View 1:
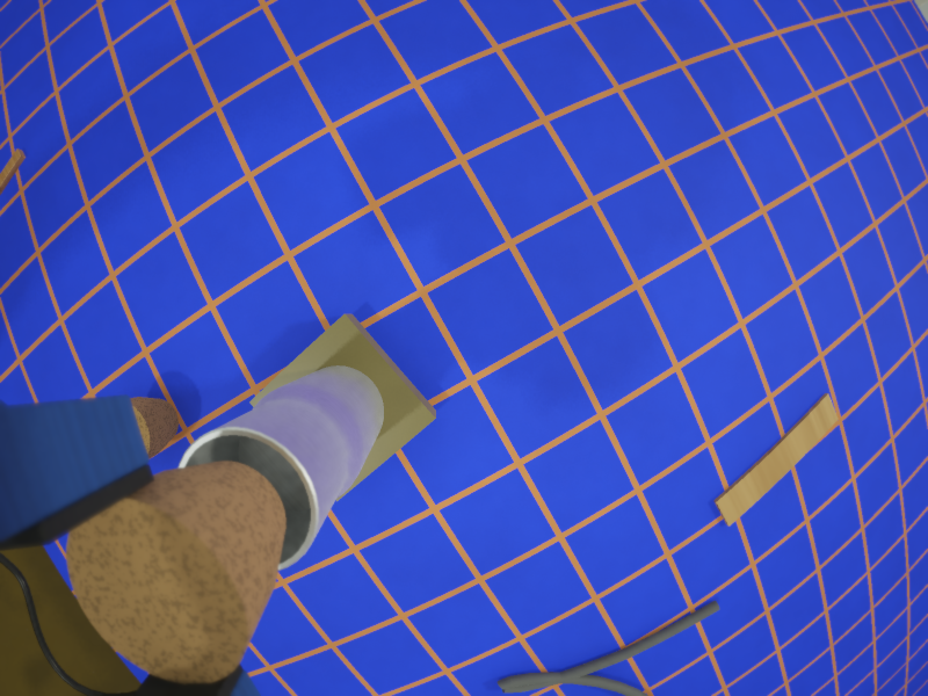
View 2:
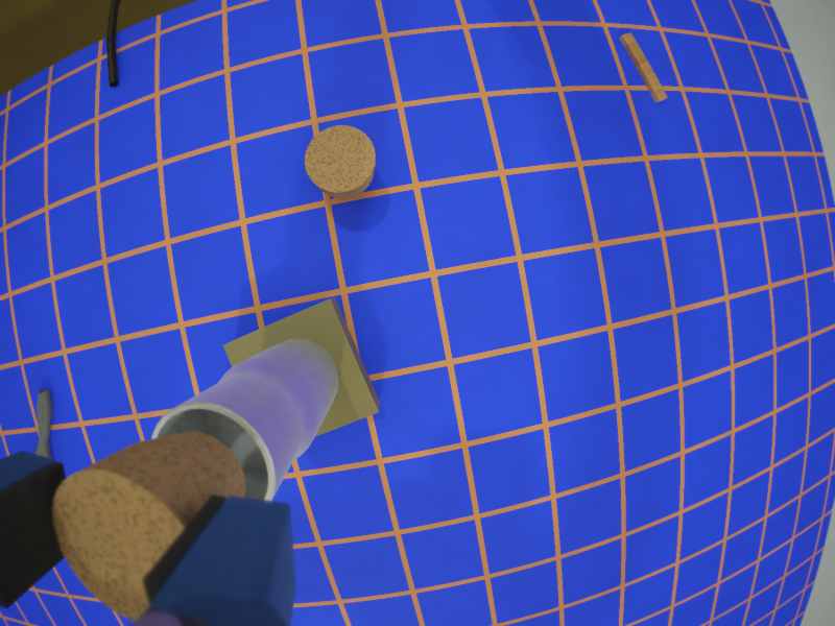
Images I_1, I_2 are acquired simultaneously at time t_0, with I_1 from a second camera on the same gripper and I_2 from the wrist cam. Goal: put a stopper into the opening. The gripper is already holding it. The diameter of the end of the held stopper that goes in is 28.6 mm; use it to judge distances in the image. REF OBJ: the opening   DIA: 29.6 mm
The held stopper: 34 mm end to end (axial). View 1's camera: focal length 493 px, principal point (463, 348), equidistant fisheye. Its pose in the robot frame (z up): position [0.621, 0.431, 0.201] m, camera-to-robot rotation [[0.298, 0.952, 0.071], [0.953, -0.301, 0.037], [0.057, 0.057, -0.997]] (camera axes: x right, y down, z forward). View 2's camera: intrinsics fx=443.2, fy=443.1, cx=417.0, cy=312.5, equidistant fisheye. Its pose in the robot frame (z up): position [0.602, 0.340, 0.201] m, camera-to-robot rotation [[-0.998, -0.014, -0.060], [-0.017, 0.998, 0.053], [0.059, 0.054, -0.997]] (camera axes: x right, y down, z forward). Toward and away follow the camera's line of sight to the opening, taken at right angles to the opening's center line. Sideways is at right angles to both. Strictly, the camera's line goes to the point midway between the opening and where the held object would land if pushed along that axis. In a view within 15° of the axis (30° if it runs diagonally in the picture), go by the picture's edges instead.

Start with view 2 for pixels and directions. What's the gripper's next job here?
It's lined up and straight, so slide it straight in.
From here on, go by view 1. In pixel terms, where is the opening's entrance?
(242, 504)
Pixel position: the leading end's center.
(234, 513)
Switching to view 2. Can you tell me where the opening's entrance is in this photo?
(208, 469)
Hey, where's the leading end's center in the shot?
(200, 477)
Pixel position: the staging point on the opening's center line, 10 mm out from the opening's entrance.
(191, 487)
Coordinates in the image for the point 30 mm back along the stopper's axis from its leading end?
(135, 544)
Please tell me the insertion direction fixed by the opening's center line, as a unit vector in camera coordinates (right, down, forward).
[-0.06, -0.05, 1.00]
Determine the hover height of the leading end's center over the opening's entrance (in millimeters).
4.5 mm
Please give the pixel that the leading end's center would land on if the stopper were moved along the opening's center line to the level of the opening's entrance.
(207, 469)
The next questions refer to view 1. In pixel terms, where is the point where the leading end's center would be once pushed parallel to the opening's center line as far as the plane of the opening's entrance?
(242, 505)
